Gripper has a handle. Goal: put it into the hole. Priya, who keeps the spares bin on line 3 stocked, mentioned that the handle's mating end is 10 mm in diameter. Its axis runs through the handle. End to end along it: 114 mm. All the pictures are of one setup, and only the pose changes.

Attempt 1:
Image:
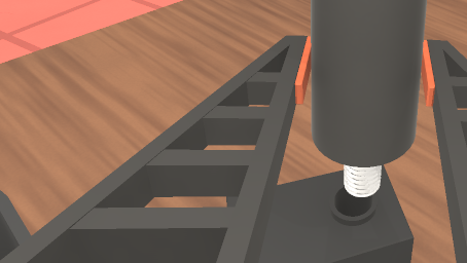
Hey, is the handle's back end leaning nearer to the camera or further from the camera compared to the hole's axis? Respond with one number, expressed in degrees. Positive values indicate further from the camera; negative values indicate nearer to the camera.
1
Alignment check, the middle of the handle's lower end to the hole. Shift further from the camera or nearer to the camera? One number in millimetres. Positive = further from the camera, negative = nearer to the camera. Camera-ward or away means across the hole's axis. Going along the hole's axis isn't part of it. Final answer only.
0.3
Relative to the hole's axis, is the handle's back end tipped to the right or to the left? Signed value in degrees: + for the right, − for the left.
0
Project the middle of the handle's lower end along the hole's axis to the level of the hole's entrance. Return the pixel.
[361, 200]

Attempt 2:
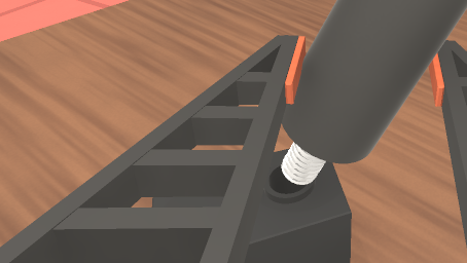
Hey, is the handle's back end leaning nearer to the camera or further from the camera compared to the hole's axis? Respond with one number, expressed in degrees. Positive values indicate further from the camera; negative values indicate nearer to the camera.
-8
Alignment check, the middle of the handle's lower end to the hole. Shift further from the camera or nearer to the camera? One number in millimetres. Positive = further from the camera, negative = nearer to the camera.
-0.3
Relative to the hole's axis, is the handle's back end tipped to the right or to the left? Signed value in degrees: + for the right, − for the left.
24
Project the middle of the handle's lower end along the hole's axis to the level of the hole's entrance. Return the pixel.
[298, 175]
